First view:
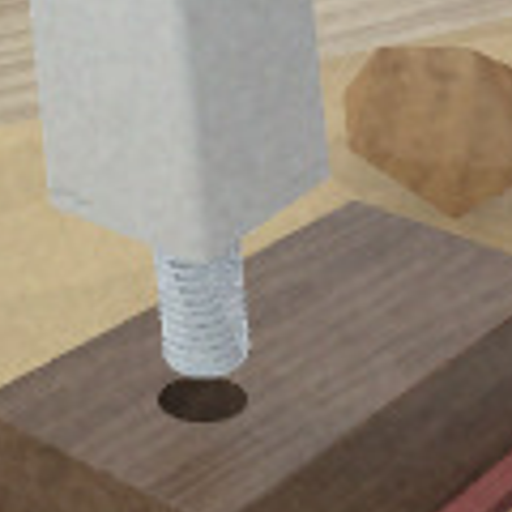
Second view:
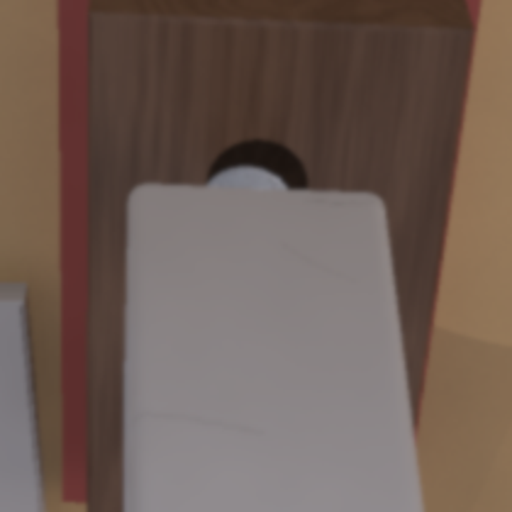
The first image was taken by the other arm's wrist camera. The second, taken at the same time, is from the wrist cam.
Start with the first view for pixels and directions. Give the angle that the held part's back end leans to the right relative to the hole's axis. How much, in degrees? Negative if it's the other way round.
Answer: -5

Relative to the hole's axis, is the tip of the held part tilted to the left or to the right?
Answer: right

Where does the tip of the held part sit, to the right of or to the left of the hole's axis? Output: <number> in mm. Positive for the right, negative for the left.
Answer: 0.5

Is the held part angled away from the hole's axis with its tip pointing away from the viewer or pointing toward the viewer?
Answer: away

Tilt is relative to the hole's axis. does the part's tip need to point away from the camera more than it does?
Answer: no

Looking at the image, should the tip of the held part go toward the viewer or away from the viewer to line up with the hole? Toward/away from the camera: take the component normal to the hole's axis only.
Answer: away

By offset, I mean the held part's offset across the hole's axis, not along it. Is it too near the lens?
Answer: Yes

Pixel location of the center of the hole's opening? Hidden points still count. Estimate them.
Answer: (202, 398)

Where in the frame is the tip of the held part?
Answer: (207, 354)

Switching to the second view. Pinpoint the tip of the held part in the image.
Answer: (244, 210)

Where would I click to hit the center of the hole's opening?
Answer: (257, 185)

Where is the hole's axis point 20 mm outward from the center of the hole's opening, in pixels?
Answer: (261, 288)

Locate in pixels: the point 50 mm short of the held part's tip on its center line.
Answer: (260, 462)

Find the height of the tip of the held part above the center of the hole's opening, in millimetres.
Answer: 7.0 mm

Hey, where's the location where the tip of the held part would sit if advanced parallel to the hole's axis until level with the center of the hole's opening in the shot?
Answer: (243, 176)

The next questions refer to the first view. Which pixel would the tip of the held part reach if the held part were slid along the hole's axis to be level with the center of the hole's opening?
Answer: (207, 406)
